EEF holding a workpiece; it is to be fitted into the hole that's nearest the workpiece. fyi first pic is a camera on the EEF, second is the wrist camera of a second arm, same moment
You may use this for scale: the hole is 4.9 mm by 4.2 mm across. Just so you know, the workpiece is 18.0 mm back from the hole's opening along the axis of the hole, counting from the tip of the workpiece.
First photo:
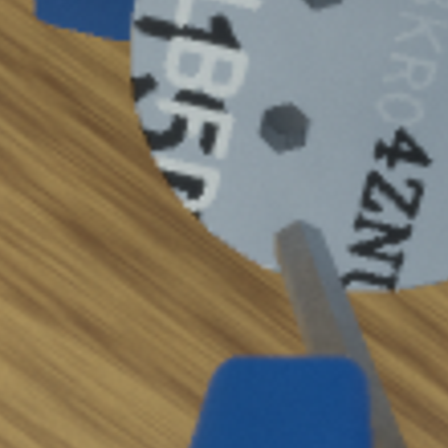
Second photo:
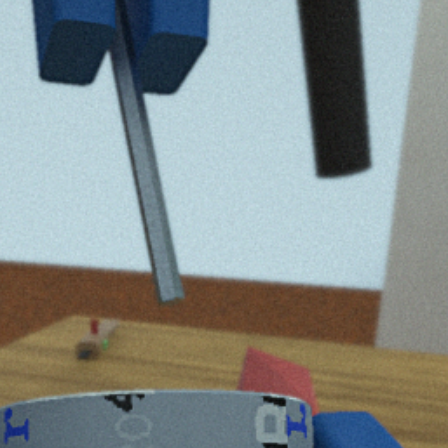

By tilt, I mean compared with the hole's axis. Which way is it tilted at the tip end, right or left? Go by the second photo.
right
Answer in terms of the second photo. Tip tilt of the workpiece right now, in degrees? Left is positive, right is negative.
-9°
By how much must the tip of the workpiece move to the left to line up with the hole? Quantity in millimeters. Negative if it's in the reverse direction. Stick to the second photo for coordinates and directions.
-2.4
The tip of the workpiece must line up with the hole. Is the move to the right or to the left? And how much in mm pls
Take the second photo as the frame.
2.4 mm right
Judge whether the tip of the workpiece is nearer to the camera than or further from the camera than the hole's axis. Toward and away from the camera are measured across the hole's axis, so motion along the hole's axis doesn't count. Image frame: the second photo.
further
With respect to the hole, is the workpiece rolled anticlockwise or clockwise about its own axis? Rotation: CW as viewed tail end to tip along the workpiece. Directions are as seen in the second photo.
anticlockwise
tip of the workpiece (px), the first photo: (298, 242)
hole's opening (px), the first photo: (284, 128)
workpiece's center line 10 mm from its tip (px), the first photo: (317, 297)
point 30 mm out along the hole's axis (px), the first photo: (276, 259)
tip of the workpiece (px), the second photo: (171, 302)
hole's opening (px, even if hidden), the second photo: (191, 417)
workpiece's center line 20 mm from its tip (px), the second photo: (147, 179)
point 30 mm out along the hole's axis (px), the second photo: (185, 219)
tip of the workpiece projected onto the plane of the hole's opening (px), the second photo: (174, 420)
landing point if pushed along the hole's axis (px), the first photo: (300, 165)
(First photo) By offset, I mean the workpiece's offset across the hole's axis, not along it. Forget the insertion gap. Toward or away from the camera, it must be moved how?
Toward the camera
